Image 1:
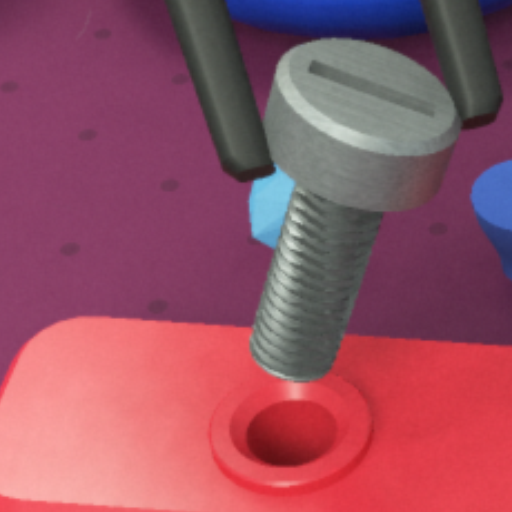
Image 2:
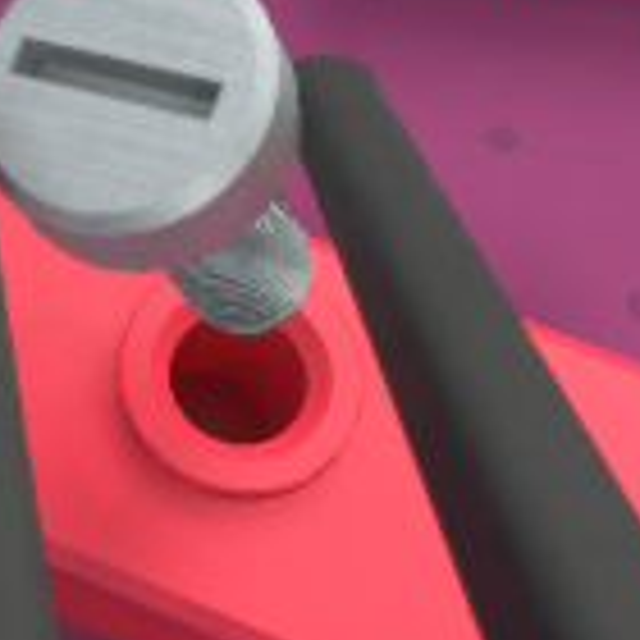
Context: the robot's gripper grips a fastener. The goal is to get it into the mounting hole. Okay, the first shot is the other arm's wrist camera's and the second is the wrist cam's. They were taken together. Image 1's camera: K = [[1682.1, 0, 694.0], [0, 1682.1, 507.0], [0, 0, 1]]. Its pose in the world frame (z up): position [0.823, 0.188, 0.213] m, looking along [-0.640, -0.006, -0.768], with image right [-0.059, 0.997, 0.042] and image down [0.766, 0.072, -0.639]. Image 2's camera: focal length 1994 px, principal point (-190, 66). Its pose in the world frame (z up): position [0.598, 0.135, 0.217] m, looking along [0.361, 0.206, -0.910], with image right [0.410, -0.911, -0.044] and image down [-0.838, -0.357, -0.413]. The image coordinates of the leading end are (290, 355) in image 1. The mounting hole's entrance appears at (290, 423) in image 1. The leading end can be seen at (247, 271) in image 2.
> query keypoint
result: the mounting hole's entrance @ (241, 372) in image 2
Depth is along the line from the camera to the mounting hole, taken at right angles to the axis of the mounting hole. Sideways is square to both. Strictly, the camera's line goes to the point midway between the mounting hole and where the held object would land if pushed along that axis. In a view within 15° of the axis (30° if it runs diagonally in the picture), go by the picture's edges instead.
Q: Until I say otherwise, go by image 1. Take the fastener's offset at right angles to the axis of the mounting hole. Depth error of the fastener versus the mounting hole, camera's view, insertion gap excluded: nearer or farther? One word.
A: nearer
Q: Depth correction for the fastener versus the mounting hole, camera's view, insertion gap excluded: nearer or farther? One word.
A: farther
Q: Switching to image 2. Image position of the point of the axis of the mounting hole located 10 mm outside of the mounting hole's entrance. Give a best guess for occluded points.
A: (257, 342)
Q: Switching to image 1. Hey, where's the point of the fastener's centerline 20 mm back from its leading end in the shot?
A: (325, 242)
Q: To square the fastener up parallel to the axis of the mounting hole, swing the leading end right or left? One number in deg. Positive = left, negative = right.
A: -21
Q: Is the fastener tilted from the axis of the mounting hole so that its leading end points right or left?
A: Left
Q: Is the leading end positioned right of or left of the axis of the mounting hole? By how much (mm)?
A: 2.0 mm right
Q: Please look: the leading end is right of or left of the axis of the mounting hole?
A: Right
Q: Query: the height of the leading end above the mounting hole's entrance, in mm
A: 17.6
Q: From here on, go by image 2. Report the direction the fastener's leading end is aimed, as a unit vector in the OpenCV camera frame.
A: [0.40, 0.40, 0.83]
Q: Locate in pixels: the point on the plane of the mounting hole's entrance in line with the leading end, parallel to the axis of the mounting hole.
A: (219, 329)
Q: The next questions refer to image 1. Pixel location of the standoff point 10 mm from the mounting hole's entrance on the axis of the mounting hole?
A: (280, 375)
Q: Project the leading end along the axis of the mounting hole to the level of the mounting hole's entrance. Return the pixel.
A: (308, 441)
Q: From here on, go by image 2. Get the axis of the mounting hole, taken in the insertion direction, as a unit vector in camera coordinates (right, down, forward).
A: [0.04, 0.41, 0.91]
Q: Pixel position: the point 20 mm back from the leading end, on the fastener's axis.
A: (194, 194)
